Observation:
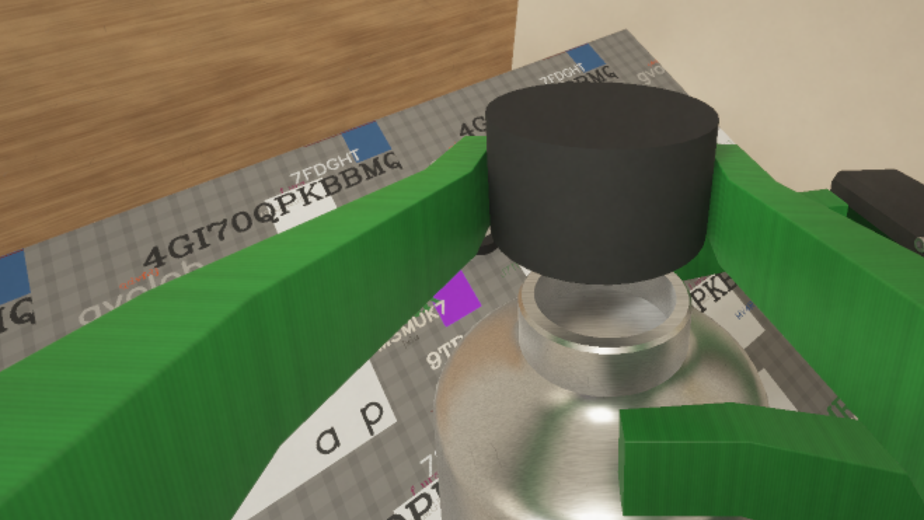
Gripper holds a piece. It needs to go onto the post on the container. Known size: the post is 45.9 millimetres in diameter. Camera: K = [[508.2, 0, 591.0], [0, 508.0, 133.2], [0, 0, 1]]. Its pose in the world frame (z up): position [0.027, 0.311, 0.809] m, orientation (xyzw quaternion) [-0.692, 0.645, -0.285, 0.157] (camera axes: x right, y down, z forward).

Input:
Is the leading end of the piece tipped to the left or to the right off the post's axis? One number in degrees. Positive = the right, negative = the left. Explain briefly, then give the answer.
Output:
Leading end at (598, 221)
20 mm back along its center line: (600, 143)
If it were straight, that would be at (600, 142)
The difference has a component of 0.1 px to the right
At about 4.38 px/mm, that's 0.1 / 4.38 = 0.0 mm
Its rear end leans asin(0.0 / 20) = 0° that way
Answer: 0

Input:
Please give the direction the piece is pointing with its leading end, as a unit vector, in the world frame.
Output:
[-0.56, -0.14, -0.82]

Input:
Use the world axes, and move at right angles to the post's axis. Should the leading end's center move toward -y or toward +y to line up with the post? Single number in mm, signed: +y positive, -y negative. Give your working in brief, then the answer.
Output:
Move to the right ≈ 2.4 mm, along [-0.04, -0.98, 0.19]
Move away from the viewer ≈ 6.5 mm, along [0.80, -0.15, -0.58]
y: 2.4 × -0.98 + 6.5 × -0.15 = -3.3 mm
Answer: -3.3

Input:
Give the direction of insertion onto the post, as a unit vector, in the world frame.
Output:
[-0.60, -0.13, -0.79]

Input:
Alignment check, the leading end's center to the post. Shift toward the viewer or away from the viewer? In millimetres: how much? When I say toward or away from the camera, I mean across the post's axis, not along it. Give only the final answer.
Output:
Away, 6.5 mm

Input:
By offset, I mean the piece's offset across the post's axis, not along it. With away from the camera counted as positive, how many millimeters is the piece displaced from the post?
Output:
-6.5 mm

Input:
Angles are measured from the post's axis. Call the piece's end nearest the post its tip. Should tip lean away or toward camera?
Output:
toward

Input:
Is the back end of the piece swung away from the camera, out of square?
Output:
No

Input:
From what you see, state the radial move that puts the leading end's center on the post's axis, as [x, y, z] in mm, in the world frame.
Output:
[5.1, -3.3, -3.3]

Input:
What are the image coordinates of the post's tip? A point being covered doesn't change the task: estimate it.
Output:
(605, 290)

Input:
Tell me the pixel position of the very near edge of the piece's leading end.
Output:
(594, 285)

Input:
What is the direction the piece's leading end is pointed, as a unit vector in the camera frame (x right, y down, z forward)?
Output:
[-0.03, 0.94, 0.33]

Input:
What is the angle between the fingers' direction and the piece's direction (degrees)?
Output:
88°

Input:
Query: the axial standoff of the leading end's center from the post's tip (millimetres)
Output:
23.4 mm

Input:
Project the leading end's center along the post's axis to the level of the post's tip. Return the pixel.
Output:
(595, 304)

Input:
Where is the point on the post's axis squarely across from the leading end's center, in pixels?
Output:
(608, 210)
